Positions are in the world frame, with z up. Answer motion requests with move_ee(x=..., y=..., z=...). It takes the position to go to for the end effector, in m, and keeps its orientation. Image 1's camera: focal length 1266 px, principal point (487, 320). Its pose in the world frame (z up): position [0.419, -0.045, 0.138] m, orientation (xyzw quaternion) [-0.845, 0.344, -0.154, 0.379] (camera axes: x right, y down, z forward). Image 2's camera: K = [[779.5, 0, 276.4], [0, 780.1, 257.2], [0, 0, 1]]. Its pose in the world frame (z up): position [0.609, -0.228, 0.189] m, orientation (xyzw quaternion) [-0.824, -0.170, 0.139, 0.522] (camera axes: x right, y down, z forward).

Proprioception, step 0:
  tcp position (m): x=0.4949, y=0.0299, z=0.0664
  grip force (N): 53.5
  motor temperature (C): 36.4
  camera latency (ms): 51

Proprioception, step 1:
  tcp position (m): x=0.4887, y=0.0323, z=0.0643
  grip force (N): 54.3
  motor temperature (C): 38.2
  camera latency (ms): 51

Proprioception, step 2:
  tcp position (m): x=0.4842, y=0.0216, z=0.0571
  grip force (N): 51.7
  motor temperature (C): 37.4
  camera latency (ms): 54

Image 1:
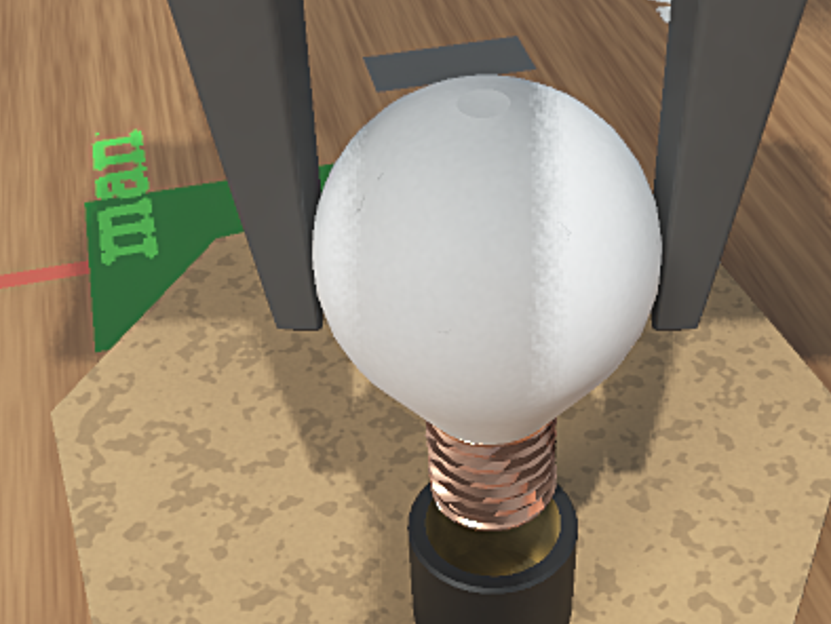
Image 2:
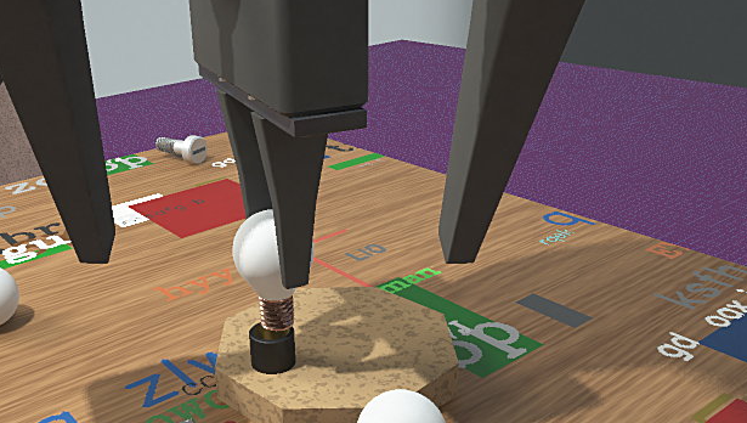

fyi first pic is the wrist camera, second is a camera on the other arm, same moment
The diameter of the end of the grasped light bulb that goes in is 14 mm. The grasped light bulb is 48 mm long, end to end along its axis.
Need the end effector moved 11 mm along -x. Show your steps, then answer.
Now at x=0.4842, y=0.0216, z=0.0571
Move by x=-0.0110, y=0.0000, z=0.0000
x: 0.4842 - 0.0110 = 0.4732
y: 0.0216 + 0.0000 = 0.0216
z: 0.0571 + 0.0000 = 0.0571
Final answer: move_ee(x=0.4732, y=0.0216, z=0.0571)
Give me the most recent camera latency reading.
54 ms
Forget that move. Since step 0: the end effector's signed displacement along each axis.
x=-0.0107, y=-0.0083, z=-0.0093
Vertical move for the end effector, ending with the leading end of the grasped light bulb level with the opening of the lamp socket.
move_ee(x=0.4842, y=0.0216, z=0.0545)
